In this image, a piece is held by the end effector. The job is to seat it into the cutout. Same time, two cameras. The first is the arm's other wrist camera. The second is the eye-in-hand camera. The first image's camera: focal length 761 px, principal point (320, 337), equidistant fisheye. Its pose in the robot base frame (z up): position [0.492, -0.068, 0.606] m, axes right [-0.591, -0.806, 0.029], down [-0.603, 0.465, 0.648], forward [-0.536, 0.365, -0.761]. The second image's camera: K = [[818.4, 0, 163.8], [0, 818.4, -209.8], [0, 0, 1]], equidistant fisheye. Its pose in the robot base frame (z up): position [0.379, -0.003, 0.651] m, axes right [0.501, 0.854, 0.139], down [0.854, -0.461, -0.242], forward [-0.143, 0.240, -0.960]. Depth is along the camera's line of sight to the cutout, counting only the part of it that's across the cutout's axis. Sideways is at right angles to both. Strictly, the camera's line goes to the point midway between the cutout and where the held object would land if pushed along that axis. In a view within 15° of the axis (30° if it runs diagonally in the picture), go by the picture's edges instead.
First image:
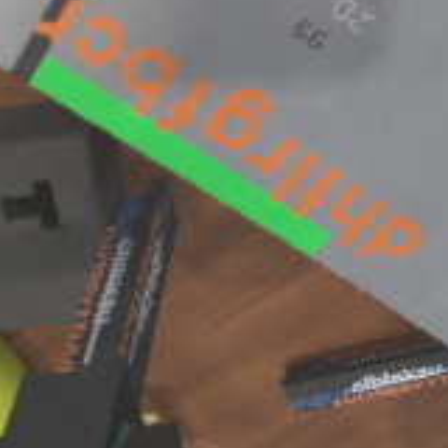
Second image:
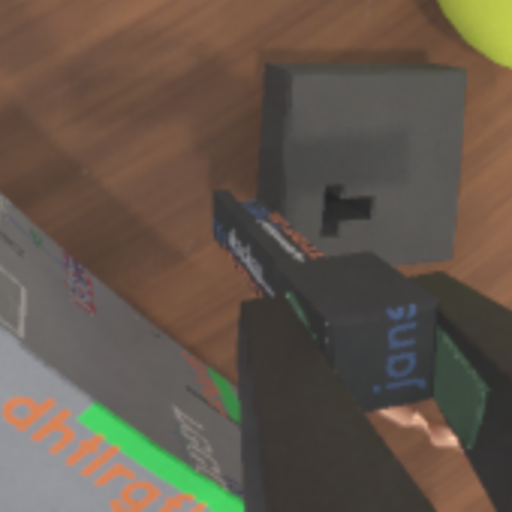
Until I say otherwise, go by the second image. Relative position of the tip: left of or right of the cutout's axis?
Left

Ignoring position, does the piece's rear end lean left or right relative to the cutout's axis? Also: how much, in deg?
0°
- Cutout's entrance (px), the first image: (29, 208)
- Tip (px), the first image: (147, 202)
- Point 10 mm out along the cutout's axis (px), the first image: (16, 231)
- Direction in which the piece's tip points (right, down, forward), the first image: [-0.03, -0.65, 0.76]
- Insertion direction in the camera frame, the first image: [-0.03, -0.65, 0.76]
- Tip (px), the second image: (237, 211)
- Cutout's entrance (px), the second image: (348, 210)
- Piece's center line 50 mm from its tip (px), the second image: (300, 279)
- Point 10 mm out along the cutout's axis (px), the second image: (363, 220)
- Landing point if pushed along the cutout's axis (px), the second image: (236, 210)
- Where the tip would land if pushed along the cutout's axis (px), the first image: (148, 200)

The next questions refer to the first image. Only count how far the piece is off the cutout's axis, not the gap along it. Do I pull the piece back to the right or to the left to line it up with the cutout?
left

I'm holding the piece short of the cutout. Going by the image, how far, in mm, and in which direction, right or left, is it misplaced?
24.1 mm, right
